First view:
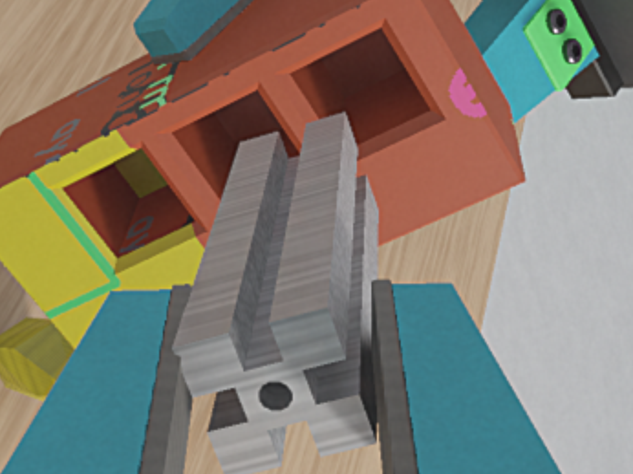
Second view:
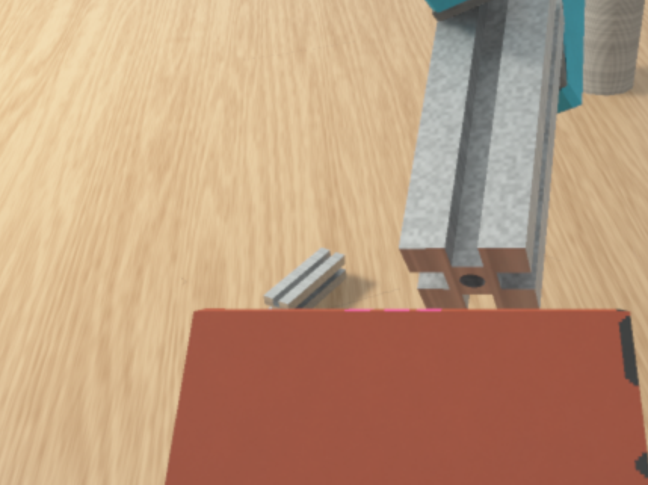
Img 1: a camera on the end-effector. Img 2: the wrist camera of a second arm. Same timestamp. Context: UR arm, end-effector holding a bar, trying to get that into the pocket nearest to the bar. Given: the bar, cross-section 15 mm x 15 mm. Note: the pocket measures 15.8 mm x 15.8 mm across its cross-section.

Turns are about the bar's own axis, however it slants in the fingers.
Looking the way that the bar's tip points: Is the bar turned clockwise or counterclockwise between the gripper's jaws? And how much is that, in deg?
Counterclockwise, 17 degrees

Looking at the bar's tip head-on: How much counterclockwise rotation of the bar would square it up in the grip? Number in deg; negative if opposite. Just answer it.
17

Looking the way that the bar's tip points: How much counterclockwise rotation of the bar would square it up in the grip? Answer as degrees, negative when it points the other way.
-17

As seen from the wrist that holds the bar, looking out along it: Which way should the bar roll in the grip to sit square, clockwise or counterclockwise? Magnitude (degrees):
Clockwise, 17 degrees
